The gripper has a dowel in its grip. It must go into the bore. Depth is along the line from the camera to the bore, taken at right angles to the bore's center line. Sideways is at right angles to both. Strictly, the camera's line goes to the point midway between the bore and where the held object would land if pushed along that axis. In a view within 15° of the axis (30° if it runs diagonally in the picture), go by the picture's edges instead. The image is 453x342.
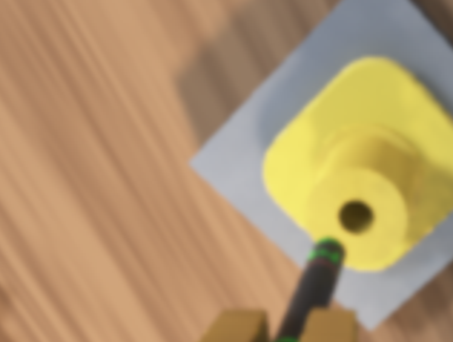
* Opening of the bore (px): [356, 217]
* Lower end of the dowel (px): [329, 252]
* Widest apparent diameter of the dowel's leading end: 35 px
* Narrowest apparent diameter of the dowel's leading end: 32 px
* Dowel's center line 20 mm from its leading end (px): [311, 300]
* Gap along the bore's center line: 0.0140 m
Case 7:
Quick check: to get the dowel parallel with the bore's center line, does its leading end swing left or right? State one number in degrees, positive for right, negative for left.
0.0
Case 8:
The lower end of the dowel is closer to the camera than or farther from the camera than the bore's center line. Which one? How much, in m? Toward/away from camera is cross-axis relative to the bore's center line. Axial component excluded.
0.0024 m farther
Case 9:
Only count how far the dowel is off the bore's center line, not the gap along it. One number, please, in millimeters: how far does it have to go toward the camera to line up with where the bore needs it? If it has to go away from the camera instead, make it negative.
+2.4 mm
